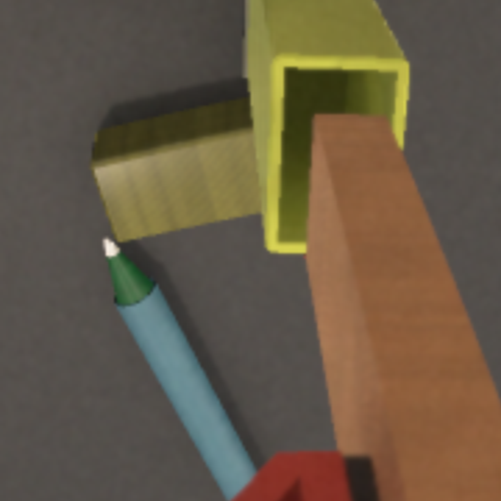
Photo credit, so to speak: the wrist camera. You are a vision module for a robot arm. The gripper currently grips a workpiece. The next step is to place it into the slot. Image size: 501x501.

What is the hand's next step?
It's lined up and straight, so slide it straight in.

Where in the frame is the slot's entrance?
(335, 159)

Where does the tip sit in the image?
(344, 186)

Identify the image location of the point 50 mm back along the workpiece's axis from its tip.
(414, 451)

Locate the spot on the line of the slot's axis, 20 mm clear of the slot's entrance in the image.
(354, 230)

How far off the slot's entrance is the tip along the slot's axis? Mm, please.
9.9 mm

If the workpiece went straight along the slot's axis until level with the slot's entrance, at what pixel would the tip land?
(336, 154)

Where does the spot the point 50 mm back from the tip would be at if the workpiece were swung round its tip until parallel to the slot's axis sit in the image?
(412, 452)
